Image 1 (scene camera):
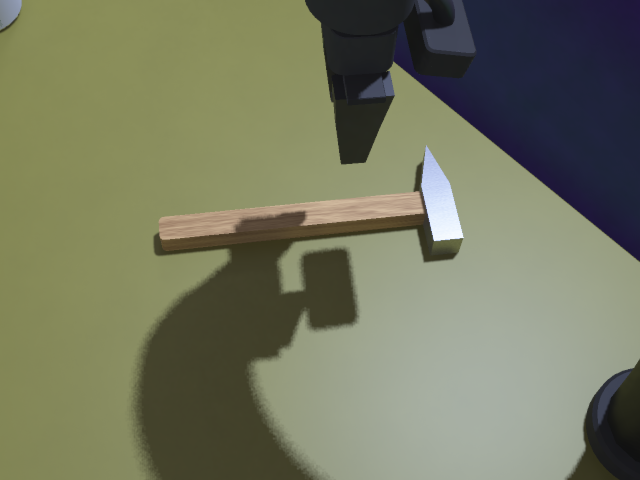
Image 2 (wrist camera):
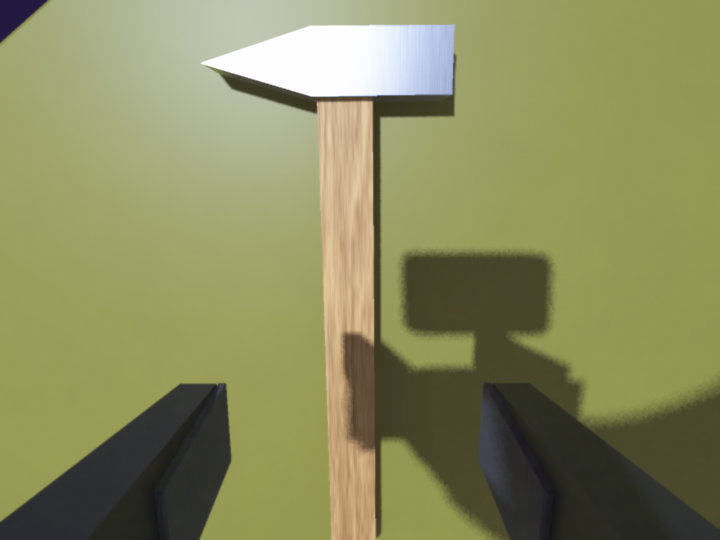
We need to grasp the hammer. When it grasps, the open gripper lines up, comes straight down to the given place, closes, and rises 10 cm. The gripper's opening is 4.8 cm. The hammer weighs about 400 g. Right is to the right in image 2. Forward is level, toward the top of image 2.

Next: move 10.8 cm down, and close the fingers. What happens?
The fingers miss it, and close on air.
